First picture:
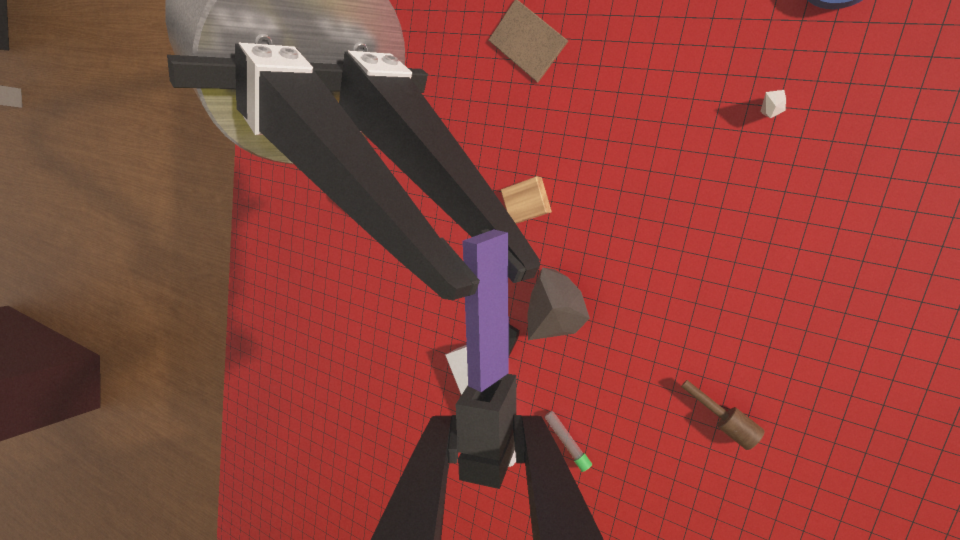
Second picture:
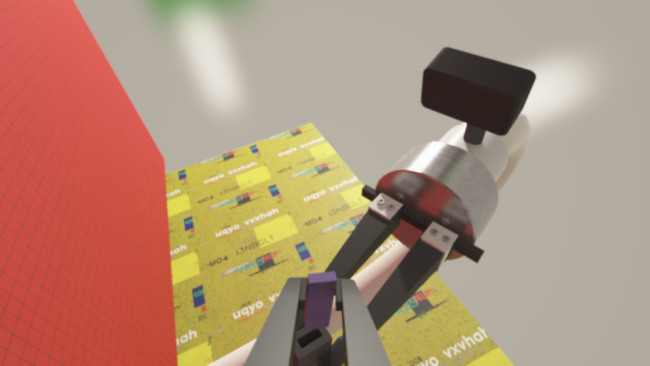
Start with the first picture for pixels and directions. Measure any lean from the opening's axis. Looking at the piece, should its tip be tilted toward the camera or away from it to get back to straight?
toward
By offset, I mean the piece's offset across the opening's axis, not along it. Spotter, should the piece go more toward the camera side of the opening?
No
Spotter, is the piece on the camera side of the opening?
Yes
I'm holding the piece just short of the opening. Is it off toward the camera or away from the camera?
It's off toward the camera.
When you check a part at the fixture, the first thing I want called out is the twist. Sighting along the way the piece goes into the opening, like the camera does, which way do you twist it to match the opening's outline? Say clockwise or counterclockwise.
counterclockwise
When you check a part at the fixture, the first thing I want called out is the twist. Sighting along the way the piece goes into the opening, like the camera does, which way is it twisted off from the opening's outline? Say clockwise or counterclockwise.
clockwise
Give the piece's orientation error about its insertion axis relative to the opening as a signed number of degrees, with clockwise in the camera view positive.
23°
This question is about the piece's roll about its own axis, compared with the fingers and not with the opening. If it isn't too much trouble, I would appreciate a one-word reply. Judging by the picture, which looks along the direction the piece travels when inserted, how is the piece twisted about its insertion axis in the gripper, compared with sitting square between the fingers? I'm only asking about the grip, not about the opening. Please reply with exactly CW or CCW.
CCW
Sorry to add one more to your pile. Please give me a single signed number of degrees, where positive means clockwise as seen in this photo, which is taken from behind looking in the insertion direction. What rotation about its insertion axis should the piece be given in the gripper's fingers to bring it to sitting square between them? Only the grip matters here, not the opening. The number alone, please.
10
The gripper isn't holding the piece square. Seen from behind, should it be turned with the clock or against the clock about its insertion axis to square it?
It should be turned with the clock.
